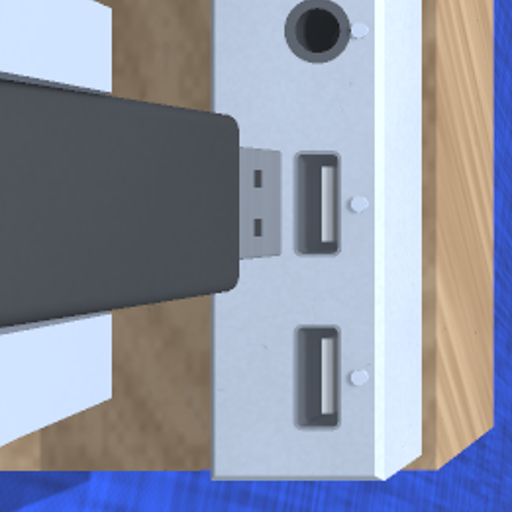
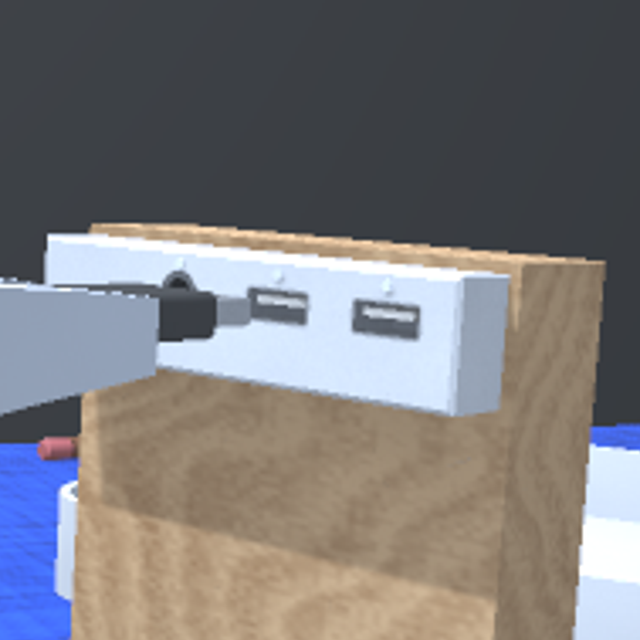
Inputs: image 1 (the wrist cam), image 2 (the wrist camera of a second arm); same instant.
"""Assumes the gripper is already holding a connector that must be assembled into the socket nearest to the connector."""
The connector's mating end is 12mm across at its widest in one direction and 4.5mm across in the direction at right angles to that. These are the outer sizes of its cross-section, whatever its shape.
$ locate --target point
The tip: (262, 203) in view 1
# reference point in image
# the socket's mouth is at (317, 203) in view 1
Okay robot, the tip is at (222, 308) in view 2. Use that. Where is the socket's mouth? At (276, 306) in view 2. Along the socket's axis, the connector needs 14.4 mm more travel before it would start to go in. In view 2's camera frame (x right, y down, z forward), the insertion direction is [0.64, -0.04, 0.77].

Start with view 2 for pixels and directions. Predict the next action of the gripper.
It's lined up and straight, so push it straight in.

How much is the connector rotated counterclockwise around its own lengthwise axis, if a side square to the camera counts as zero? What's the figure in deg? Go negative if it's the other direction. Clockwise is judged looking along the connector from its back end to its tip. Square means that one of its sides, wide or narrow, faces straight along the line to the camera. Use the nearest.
-8
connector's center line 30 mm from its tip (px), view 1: (92, 203)
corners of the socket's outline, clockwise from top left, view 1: (297, 154), (338, 154), (338, 253), (297, 253)
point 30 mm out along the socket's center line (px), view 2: (159, 311)
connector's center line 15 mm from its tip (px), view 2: (161, 311)
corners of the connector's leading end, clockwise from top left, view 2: (195, 291), (252, 298), (250, 325), (193, 318)
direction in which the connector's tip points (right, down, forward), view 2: [0.64, -0.04, 0.77]
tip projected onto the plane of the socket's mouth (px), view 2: (276, 305)
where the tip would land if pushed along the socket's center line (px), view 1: (317, 203)

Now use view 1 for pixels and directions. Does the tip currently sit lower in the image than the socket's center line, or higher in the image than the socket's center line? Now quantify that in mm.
higher, 0.1 mm
